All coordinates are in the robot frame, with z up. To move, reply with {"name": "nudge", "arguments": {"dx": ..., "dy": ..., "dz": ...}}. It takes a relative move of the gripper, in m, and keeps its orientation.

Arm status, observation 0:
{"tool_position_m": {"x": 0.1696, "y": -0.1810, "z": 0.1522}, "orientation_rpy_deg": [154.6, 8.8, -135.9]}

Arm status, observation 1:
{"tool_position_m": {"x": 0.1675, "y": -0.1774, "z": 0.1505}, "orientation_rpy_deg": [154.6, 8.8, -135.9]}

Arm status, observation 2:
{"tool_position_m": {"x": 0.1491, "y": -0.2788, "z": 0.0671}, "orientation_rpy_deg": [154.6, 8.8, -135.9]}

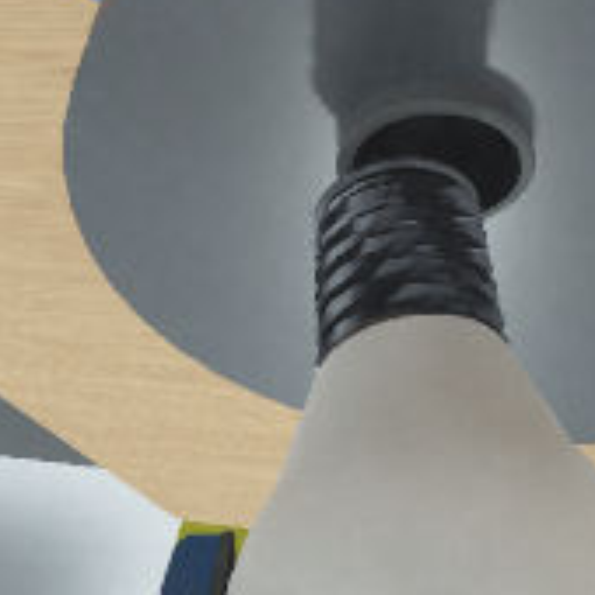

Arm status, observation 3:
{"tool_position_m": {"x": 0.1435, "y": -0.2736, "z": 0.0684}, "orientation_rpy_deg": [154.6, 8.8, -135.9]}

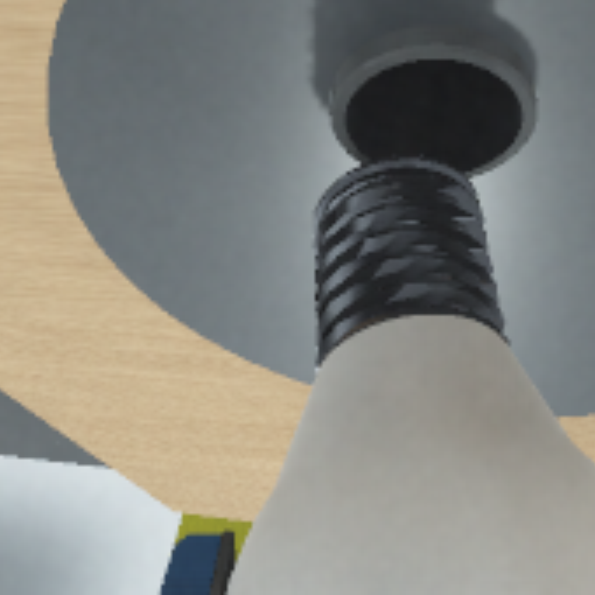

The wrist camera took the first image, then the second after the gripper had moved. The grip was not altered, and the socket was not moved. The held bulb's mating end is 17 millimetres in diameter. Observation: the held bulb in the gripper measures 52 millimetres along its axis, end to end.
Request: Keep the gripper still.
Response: {"name": "nudge", "arguments": {"dx": 0.0000, "dy": 0.0000, "dz": 0.0000}}
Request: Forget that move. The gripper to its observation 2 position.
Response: {"name": "nudge", "arguments": {"dx": 0.0056, "dy": -0.0052, "dz": -0.0013}}
